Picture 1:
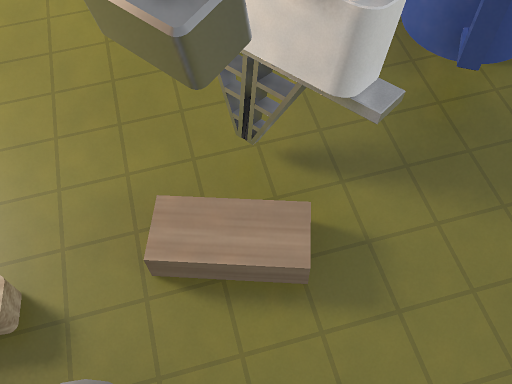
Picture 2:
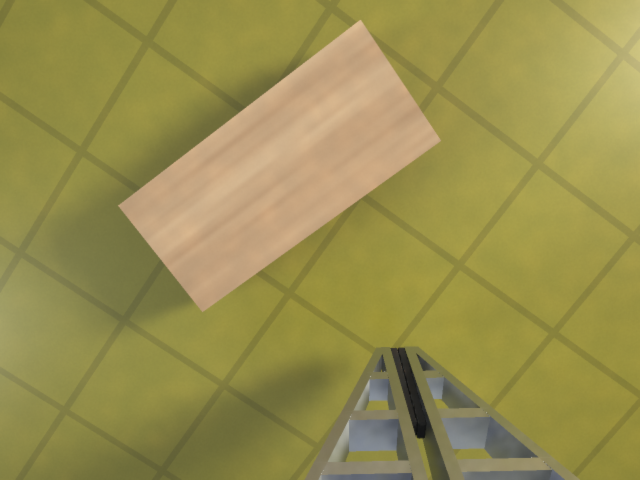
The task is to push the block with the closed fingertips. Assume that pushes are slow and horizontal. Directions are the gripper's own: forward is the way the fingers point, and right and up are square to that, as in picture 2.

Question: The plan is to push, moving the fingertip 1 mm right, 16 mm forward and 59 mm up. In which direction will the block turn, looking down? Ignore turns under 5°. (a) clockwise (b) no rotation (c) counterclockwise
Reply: c
